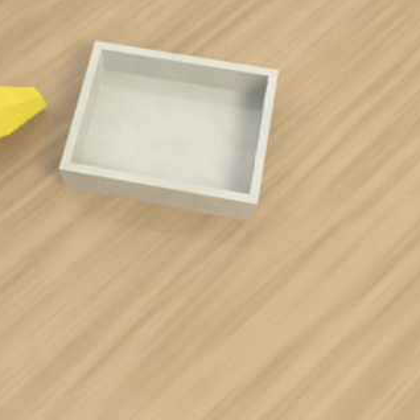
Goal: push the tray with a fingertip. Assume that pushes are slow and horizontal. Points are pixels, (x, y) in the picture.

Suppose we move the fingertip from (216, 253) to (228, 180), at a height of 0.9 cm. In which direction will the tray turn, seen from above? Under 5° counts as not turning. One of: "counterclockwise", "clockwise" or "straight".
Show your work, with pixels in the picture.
In the picture, it goes mostly up.
The center of mass is at (171, 132).
The push's line passes right of the center of mass.
Pushing up, right of the center of mass, turns it counterclockwise.
Answer: counterclockwise
